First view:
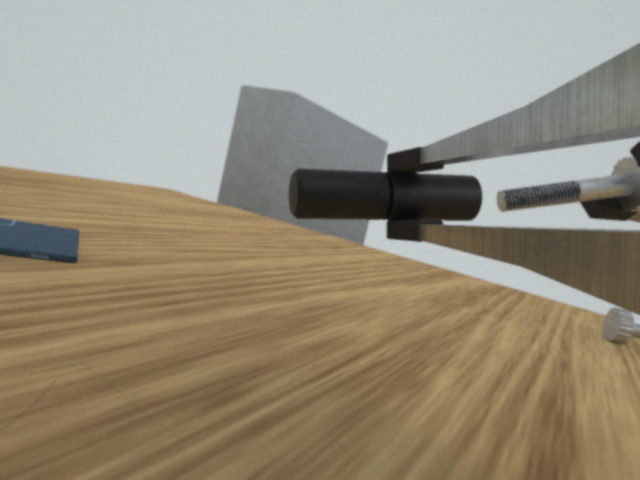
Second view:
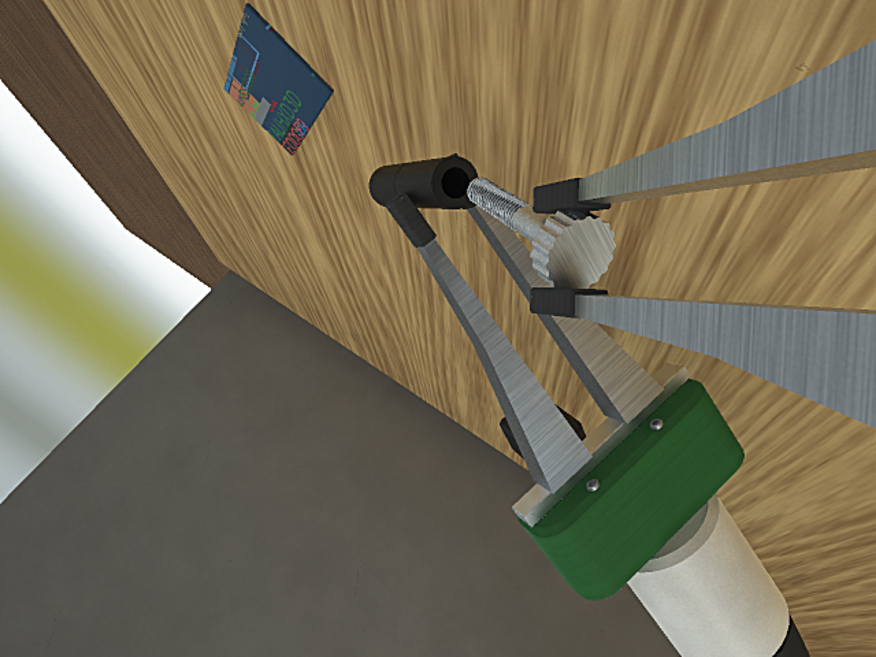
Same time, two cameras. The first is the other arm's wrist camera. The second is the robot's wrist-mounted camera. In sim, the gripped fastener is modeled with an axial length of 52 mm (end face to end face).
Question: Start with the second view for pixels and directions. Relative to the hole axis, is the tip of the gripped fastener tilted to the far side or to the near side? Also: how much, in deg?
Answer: 1° to the near side

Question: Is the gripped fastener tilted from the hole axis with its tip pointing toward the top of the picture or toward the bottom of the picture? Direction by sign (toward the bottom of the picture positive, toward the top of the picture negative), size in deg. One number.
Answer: -18

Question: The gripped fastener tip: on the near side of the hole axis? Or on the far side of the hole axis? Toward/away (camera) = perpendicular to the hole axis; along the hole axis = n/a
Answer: far side
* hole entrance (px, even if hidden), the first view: (468, 198)
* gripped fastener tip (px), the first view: (500, 201)
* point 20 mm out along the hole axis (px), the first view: (517, 199)
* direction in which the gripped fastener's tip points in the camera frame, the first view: [-0.99, 0.13, 0.00]
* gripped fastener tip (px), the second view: (478, 189)
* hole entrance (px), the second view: (455, 182)
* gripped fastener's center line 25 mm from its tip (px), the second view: (522, 217)
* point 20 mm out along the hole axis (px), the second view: (485, 181)
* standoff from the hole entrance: 10.6 mm
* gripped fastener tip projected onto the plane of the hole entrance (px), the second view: (463, 190)
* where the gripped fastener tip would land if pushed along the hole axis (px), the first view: (474, 200)

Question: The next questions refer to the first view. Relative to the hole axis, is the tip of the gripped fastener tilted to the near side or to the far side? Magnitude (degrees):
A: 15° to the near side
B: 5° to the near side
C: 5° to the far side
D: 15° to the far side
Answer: D

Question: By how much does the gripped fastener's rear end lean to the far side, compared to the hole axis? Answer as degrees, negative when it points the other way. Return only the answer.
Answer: -15

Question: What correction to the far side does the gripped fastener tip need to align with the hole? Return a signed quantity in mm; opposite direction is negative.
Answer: 3.3

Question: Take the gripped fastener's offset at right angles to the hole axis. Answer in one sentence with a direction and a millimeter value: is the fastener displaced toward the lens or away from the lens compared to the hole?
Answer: It is displaced 3.3 mm toward the lens.
